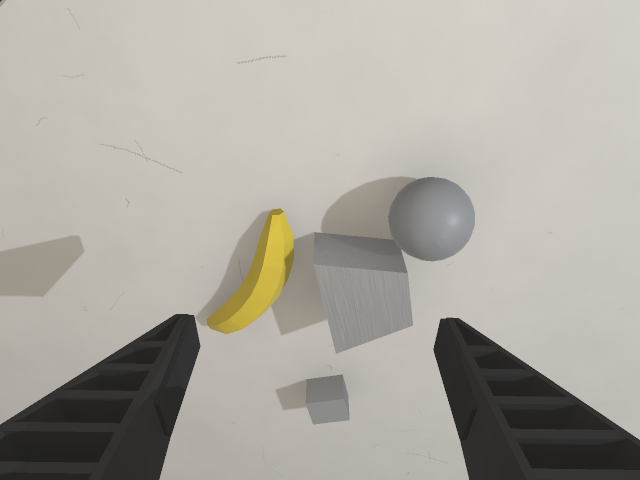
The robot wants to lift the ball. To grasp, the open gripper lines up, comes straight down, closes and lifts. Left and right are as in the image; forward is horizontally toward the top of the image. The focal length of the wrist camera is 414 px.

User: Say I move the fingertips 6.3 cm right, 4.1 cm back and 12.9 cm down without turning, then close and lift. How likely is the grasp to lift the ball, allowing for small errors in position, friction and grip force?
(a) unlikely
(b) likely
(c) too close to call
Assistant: b

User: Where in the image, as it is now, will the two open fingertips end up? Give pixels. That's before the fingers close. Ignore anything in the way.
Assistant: (374, 220) and (482, 222)

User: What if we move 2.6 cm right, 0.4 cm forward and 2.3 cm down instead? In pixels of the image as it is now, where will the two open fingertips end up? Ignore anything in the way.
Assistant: (302, 264) and (507, 267)

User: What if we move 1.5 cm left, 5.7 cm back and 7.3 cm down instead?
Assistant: (223, 306) and (352, 308)

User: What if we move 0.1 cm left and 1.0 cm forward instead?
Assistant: (188, 300) and (440, 303)
